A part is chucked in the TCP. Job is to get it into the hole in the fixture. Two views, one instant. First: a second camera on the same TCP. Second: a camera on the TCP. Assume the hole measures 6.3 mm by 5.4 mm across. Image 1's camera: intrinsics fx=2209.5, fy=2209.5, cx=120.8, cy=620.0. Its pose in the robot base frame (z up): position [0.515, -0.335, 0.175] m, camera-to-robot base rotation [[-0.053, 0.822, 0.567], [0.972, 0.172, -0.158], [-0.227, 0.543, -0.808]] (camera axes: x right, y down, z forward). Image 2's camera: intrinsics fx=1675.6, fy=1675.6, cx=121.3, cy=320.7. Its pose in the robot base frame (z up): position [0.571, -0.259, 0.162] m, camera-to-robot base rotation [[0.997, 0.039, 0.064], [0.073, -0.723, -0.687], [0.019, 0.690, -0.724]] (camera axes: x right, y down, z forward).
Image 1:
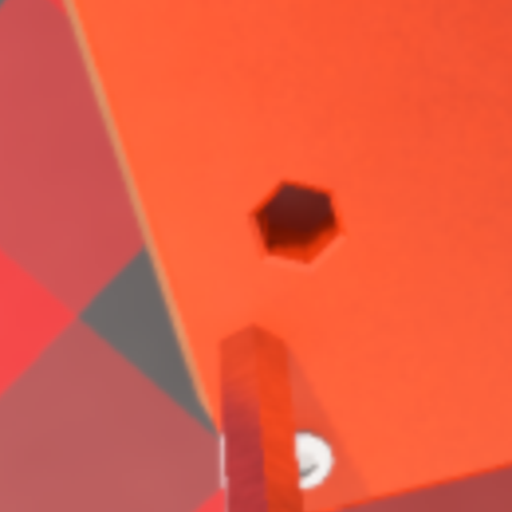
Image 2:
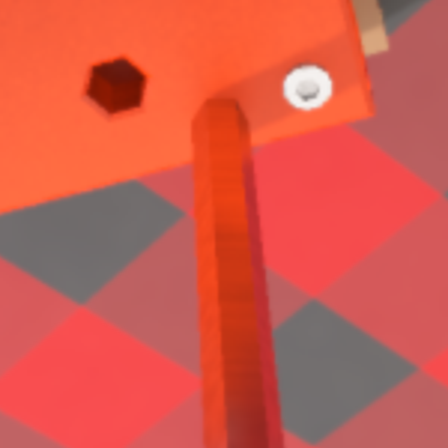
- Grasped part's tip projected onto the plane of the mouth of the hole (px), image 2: x=219, y=118
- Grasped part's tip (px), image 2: x=219, y=120
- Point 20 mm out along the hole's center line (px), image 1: x=296, y=341
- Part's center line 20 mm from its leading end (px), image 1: x=261, y=485
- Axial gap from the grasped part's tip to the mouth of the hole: 0 mm

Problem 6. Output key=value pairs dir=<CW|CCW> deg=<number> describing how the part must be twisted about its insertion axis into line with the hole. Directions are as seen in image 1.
dir=CCW deg=18
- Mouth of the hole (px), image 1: x=297, y=226
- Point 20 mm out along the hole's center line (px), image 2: x=109, y=194

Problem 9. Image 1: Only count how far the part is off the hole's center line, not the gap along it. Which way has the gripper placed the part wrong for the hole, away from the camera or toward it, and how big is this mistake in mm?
Away from the camera, 10 mm.

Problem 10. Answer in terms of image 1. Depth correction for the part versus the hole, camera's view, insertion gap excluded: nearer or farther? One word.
nearer
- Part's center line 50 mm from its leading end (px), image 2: x=242, y=418

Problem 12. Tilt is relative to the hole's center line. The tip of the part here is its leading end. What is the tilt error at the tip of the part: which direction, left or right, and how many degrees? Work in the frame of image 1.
Left, 3°

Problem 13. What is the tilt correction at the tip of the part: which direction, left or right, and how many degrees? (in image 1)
Right, 3°

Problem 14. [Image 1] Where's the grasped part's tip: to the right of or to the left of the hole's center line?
Left

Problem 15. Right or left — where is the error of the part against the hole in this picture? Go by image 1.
Left
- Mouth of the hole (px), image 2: x=117, y=88
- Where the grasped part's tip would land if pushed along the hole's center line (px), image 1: x=251, y=354
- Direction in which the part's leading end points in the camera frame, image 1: [0.02, -0.52, 0.85]
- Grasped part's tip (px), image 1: x=251, y=356

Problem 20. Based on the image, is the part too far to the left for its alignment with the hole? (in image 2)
No

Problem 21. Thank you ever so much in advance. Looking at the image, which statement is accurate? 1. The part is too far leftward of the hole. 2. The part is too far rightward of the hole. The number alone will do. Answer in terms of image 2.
2
